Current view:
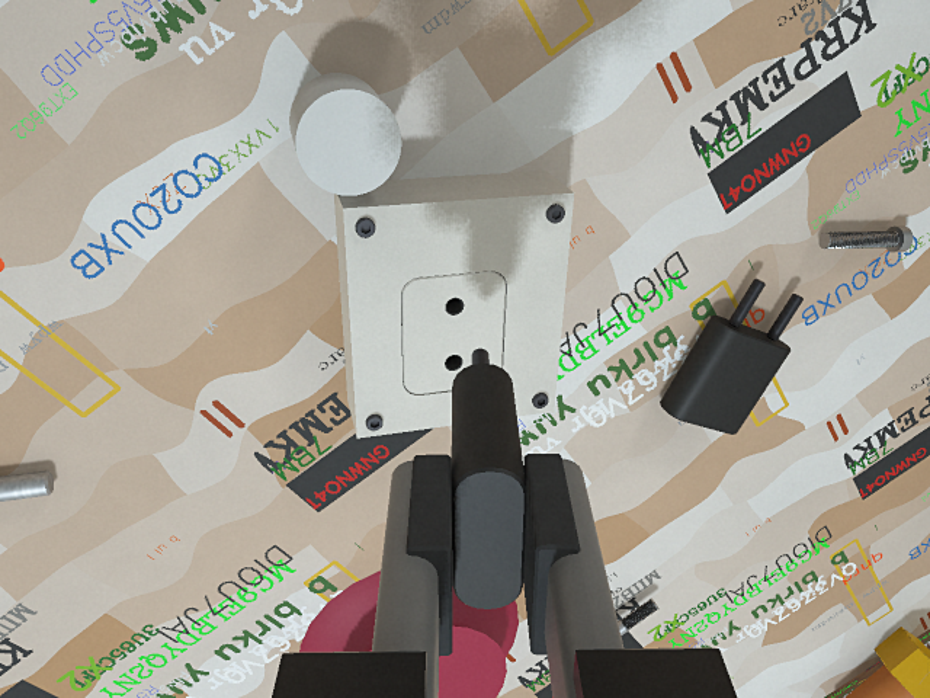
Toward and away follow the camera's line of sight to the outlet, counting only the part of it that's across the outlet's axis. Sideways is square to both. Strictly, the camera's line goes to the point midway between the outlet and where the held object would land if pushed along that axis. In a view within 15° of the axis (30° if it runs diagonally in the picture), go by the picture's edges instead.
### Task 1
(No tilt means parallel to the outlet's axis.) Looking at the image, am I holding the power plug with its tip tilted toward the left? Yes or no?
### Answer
No

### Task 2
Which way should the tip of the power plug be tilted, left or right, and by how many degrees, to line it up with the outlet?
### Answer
Left, 13 degrees

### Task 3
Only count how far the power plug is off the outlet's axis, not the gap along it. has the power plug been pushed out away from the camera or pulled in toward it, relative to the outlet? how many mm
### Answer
pulled in toward the camera, 5 mm

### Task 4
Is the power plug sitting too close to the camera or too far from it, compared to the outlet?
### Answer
Too close

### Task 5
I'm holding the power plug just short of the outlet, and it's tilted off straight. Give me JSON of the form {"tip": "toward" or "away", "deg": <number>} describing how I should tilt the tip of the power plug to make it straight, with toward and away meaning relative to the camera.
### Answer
{"tip": "toward", "deg": 7}

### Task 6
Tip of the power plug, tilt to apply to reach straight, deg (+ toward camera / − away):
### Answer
7°
